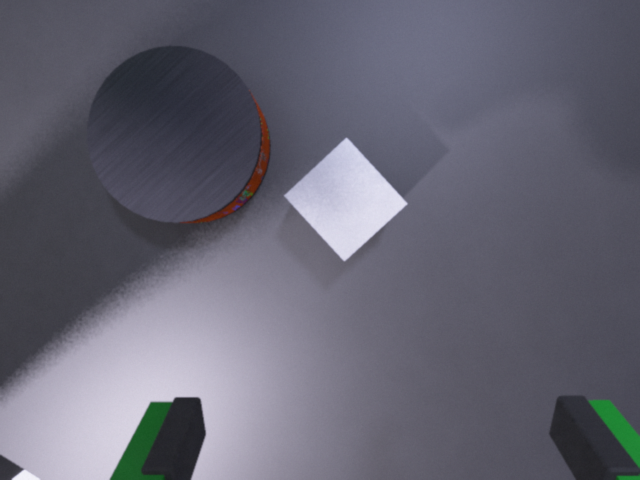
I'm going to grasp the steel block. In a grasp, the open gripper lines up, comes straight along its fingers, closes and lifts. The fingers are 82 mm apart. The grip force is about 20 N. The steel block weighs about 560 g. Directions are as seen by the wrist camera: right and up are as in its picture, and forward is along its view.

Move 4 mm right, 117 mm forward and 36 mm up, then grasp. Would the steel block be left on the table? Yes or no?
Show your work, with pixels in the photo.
Open fingertips: (272, 251) and (435, 249)
Their height above the table: 26 mm
Way in: clear.
The fingers overlap it by 19 mm from their tips.
They meet a corner or a slope.
That's too steep for friction to hold.
Answer: Yes

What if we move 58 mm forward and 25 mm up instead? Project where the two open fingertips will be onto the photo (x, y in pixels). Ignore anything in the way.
(245, 286) and (467, 284)
